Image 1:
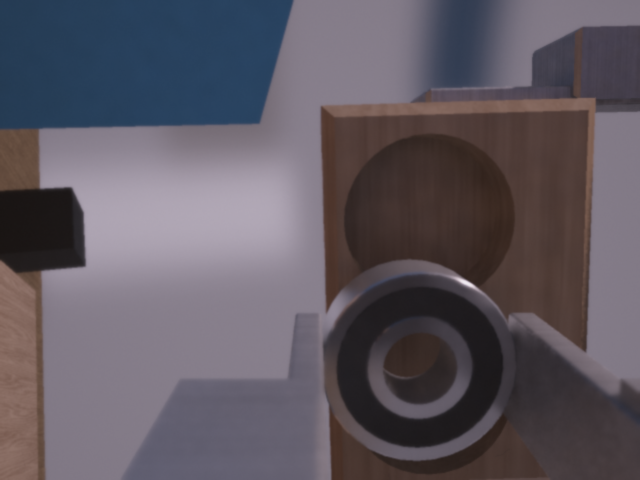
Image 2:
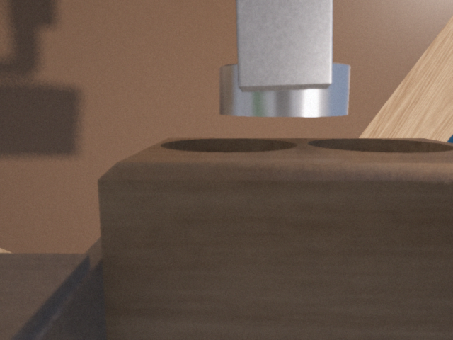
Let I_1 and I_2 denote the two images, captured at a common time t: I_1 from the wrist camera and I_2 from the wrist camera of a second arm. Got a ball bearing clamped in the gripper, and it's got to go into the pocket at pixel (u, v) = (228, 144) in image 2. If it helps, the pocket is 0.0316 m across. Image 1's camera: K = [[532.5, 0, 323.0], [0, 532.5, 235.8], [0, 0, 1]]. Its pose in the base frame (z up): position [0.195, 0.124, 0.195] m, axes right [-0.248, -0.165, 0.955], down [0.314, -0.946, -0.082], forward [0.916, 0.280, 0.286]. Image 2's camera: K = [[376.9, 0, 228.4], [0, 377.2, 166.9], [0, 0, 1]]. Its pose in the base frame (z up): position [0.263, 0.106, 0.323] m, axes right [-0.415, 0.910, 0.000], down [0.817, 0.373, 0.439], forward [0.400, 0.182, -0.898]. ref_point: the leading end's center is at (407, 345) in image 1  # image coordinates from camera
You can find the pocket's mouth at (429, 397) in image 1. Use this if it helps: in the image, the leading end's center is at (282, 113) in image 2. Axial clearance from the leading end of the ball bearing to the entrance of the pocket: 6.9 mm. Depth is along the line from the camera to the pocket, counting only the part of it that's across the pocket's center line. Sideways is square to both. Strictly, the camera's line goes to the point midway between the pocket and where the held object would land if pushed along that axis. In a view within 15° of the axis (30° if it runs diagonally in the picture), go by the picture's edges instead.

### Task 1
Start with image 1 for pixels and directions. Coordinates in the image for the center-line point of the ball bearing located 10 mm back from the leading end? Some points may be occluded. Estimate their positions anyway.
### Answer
(418, 366)

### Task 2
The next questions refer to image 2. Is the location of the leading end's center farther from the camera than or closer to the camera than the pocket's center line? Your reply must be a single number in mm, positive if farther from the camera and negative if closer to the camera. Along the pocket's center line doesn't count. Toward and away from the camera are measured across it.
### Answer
6

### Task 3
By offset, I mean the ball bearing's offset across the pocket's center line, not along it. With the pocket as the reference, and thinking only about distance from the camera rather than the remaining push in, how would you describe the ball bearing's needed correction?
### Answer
Closer to the camera

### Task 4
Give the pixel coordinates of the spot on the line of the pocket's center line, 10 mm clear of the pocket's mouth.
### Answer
(228, 100)

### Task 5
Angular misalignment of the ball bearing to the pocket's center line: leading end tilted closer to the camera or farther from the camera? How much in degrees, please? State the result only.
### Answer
farther, 1°

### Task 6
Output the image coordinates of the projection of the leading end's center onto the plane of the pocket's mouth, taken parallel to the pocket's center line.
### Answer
(281, 142)

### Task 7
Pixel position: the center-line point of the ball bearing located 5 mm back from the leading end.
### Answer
(282, 92)

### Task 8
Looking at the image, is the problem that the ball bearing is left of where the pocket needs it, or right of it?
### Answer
It's right of it.

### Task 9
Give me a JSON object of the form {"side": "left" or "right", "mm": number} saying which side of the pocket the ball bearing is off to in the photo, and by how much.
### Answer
{"side": "right", "mm": 13}

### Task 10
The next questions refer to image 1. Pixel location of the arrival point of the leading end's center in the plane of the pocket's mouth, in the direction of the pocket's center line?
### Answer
(401, 333)

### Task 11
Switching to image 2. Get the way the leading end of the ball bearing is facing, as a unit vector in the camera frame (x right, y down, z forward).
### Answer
[0.00, 0.98, 0.18]

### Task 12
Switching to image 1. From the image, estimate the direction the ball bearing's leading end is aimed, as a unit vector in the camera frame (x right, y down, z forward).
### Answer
[-0.03, -0.13, 0.99]

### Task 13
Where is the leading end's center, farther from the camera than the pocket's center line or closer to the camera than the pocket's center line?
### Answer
closer

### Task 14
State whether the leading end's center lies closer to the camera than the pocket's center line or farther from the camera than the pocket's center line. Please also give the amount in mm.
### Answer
closer, 14 mm
